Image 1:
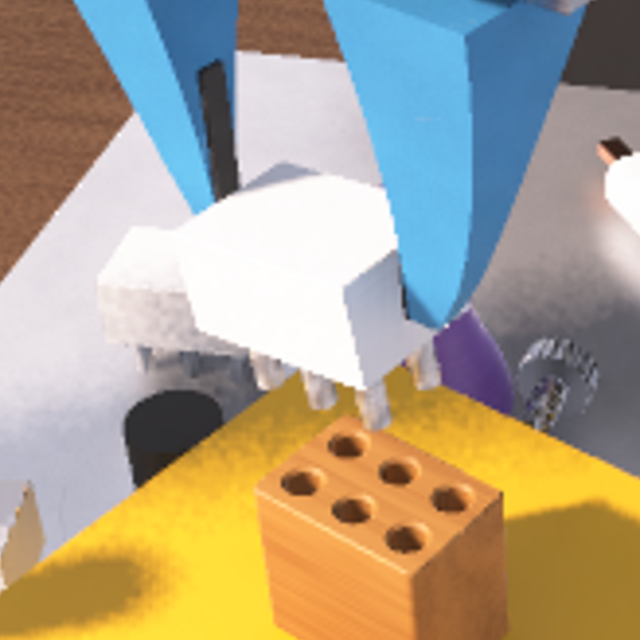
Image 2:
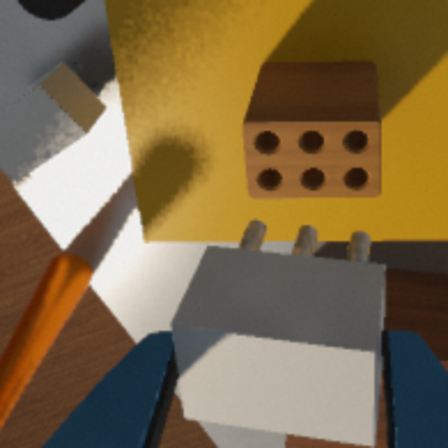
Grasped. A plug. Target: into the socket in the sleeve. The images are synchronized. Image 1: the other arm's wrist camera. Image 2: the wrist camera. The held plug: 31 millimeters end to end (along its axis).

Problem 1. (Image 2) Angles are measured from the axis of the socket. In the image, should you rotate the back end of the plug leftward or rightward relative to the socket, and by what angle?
Rightward, 7.6°
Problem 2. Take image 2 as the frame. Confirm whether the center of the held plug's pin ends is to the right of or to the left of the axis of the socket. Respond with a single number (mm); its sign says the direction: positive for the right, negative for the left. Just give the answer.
1.2
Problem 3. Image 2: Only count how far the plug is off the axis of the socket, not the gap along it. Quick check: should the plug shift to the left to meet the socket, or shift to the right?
It should shift to the left.
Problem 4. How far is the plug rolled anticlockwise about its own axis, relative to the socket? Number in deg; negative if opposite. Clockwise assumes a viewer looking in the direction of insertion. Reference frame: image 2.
-0.7
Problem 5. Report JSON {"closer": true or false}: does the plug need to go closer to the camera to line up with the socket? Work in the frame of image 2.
{"closer": true}
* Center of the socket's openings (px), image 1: (377, 489)
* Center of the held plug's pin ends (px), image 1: (348, 381)
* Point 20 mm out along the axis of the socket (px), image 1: (368, 401)
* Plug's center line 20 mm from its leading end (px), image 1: (323, 279)
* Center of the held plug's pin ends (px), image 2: (309, 253)
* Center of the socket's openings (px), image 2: (313, 160)
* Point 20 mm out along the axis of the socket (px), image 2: (307, 212)
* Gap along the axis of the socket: 27.8 mm
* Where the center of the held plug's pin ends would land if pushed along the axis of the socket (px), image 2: (316, 175)
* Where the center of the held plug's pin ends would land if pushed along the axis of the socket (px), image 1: (362, 506)
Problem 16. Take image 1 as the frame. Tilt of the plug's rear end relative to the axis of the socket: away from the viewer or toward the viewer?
Away
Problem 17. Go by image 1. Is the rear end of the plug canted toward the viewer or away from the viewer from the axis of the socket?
Away
